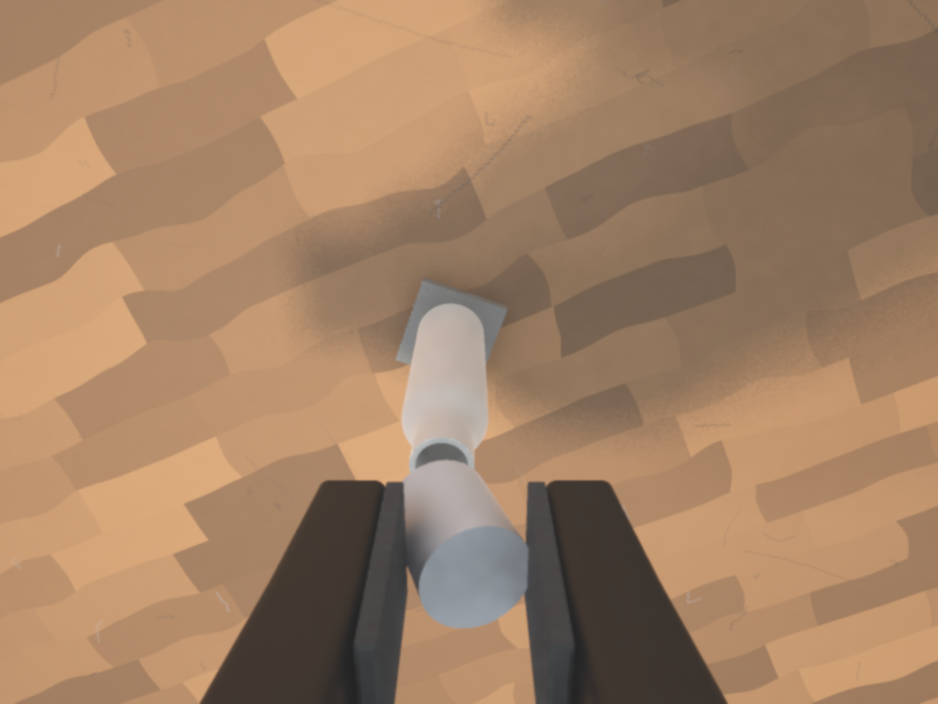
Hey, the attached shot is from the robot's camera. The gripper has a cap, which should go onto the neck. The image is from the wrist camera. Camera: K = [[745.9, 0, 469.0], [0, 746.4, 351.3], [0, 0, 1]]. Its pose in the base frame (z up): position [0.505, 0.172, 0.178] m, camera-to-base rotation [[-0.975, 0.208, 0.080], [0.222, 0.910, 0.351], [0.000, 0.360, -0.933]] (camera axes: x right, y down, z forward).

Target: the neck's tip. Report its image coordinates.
(441, 466)
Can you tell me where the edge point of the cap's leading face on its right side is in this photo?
(486, 500)
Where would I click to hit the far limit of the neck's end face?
(439, 494)
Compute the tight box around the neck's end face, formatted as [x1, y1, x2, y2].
[409, 437, 474, 494]
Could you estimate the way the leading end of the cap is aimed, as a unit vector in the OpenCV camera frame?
[-0.30, -0.33, 0.90]
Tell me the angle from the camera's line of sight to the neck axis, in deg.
29.9
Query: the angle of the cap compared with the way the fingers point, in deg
17.7
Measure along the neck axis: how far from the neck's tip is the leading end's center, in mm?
9.7 mm
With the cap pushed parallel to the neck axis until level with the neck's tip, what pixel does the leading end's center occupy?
(440, 473)
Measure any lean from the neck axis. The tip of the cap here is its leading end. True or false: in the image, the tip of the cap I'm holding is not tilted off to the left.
False
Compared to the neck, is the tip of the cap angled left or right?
Left.
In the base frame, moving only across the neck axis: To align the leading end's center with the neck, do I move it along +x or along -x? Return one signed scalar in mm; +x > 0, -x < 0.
-0.5
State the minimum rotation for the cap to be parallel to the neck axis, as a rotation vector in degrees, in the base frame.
[3, 18, 0]
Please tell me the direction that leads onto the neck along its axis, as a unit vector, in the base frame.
[0.00, 0.00, -1.00]
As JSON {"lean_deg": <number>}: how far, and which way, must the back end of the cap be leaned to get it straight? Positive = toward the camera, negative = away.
{"lean_deg": -2.5}
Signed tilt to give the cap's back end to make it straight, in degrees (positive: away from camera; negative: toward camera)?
+2.5°
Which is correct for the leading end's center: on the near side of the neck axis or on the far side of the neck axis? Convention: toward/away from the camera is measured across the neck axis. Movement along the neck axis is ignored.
Far side
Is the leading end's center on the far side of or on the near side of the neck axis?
Far side
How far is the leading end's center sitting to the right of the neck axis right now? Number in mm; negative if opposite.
-0.1
